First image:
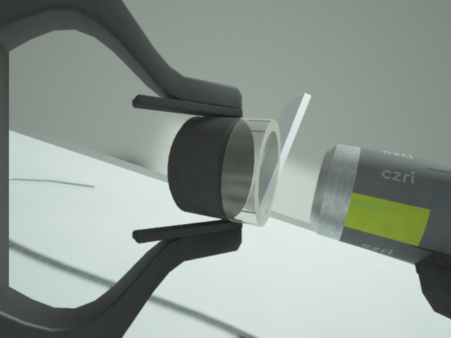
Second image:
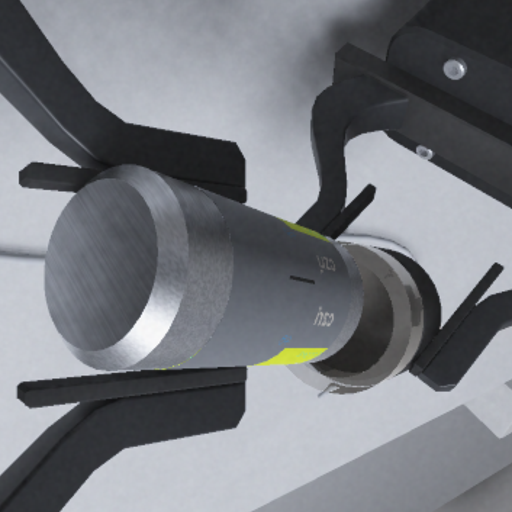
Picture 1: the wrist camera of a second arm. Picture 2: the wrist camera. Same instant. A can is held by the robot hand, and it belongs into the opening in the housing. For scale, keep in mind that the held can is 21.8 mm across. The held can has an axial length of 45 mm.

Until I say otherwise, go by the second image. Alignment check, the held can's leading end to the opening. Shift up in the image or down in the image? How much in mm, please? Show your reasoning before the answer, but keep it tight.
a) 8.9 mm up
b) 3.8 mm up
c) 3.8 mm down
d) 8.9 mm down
Leading end at [307, 298], opening at [333, 317]
Gap along the axis ≈ 12.9 mm
Pushed straight in, it lands at [337, 296]
Its miss has a component of 20.3 px up in the image
Scale that way ≈ 5.29 px/mm
Offset = 20.3 / 5.29 = 3.8 mm
So: c

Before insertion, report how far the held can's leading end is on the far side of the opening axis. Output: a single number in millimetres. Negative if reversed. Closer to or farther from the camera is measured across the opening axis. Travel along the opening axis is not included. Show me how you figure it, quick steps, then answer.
The second image: leading end at [307, 298], opening at [333, 317]
The first image: leading end at [318, 187], opening at [269, 173]
Let g be the gap along the axis, d the offset away from the second image's camera, and s the offset downward in the second image
s ≈ -3.8 mm
In the second image it looks 3.9 mm out along the axis: 0.4 g + 0.92 d + 0.04 s = 3.9
In the first image it looks 12.0 mm out along the axis: 0.98 g + 0.14 d + 0.14 s = 12.0
Solving: g = 13.0 mm, d = -1.2 mm
So: -1.2

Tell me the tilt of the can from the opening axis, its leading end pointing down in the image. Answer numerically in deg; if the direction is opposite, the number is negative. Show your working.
Leading end at [307, 298]
30 mm back along its center line: [191, 279]
If it were straight, that would be at [198, 303]
The difference has a component of 25.2 px up in the image
At about 8.09 px/mm, that's 25.2 / 8.09 = 3.1 mm
Its rear end leans asin(3.1 / 30) = 6° that way, so its leading end points down in the image
So: 6

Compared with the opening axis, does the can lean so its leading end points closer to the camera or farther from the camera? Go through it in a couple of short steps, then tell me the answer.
If it were straight, the can would be seen about 26° from end-on
It's seen about 29° from end-on
Its rear end leans 29 - 26 = 3° farther from the camera, so its leading end points closer to the camera
So: Closer
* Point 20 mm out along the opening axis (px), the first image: [350, 183]
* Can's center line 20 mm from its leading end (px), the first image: [418, 209]
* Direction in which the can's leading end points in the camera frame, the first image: [-0.89, -0.21, 0.41]
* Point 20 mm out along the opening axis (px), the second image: [283, 323]
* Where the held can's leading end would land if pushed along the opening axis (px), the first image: [266, 180]
